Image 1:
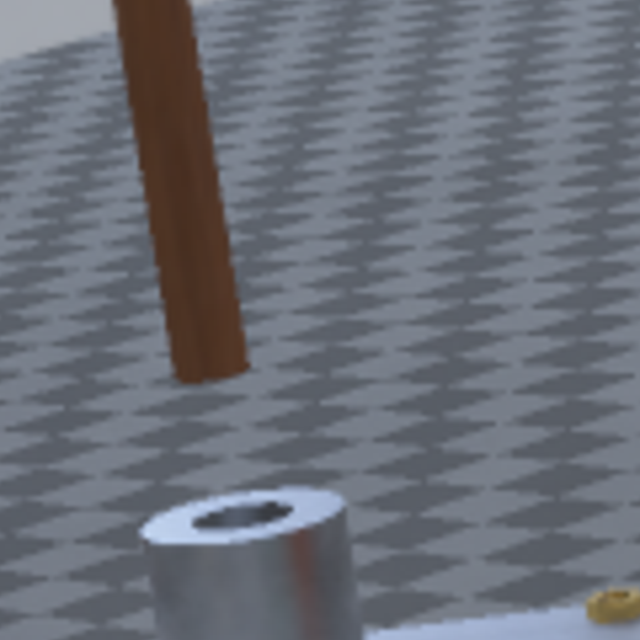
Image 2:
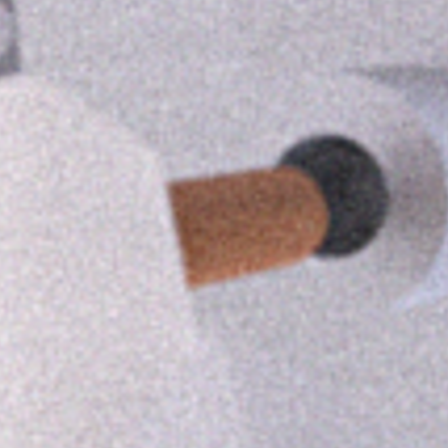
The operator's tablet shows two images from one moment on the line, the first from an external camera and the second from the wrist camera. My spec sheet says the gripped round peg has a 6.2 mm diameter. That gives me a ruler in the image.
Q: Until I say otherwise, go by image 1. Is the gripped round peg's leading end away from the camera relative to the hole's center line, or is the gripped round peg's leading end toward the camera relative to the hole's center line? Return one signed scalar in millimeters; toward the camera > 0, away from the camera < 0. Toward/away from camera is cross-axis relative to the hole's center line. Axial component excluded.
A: -0.7

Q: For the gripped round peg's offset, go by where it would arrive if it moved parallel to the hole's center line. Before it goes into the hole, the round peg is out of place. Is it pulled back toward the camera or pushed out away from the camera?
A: Pushed out

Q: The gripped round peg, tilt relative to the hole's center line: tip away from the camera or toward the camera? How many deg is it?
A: away, 0.1°

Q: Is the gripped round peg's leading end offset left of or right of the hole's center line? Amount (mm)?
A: left, 0.6 mm
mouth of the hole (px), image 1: (242, 516)
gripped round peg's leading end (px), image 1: (212, 373)
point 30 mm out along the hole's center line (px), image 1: (185, 157)
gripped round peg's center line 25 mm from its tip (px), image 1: (163, 73)
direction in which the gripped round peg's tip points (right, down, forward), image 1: [0.17, 0.97, 0.16]
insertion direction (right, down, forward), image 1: [0.16, 0.97, 0.16]
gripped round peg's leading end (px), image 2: (279, 216)
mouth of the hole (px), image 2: (328, 196)
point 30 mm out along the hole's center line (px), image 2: (163, 226)
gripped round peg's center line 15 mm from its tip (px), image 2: (195, 232)
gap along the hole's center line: 12.0 mm
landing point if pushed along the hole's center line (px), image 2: (338, 204)
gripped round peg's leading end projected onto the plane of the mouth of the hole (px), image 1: (234, 515)

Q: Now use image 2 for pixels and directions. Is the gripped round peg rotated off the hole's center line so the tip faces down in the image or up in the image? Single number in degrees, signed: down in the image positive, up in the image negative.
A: 0.1

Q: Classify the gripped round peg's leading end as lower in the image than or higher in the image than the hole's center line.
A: lower

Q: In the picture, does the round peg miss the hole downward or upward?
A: It misses downward in the picture.
